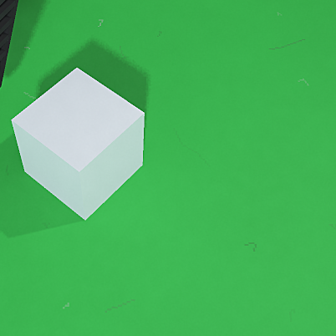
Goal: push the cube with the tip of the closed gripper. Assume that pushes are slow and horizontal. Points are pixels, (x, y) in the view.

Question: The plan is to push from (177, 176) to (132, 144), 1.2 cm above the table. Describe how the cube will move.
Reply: It slides, and turns counterclockwise by about 15° (seen from above).
